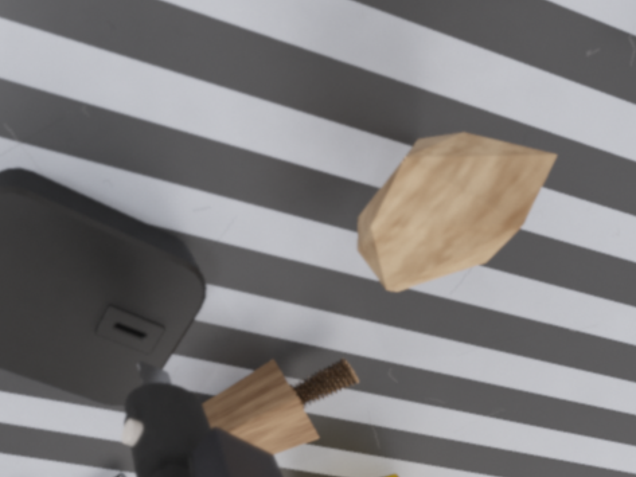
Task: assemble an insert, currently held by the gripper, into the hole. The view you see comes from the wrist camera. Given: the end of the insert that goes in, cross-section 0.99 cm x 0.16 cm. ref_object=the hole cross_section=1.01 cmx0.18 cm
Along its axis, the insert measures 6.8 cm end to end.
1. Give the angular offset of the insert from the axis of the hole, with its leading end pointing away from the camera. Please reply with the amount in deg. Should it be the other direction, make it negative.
1
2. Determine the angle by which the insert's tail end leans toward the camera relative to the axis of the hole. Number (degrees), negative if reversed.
1
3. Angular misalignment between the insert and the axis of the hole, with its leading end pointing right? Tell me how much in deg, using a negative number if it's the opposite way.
-1
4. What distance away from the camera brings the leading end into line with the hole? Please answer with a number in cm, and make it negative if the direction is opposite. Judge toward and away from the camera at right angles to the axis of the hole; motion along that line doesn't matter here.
-0.60
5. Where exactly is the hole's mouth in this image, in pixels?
(130, 331)
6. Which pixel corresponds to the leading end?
(153, 368)
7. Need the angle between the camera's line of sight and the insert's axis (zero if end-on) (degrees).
36°
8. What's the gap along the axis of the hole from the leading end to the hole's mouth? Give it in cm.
1.14 cm
